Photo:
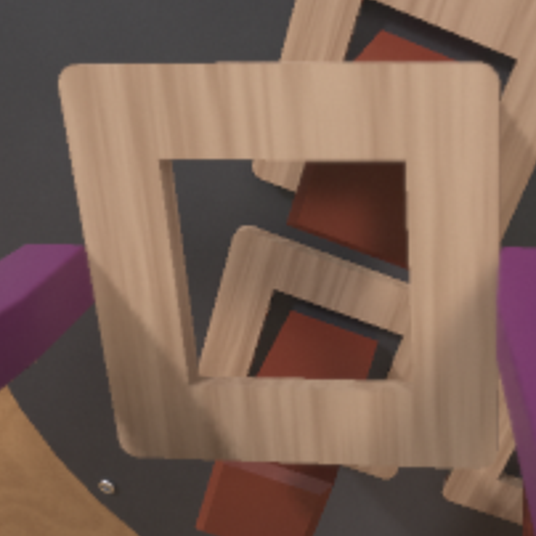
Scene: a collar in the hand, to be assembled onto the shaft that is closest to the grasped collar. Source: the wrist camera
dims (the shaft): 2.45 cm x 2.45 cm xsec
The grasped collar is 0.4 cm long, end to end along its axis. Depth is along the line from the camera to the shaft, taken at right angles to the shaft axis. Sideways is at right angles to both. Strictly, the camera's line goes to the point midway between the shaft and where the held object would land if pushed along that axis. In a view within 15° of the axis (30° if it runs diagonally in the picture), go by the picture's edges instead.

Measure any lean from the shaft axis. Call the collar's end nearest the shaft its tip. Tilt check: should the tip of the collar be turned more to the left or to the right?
left
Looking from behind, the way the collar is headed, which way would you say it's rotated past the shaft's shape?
Counterclockwise.
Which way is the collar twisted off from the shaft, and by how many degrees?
Counterclockwise, 22°
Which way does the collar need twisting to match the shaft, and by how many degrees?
Clockwise, 22°
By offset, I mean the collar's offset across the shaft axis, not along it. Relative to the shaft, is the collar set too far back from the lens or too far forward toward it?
Too far back from the lens, 11.8 mm.
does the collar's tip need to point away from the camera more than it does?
no
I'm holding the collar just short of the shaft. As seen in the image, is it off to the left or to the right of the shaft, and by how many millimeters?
To the left, 4.7 mm
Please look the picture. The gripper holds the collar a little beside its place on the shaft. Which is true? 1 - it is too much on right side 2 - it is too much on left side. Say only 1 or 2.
2
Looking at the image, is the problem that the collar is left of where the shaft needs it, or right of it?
It's left of it.
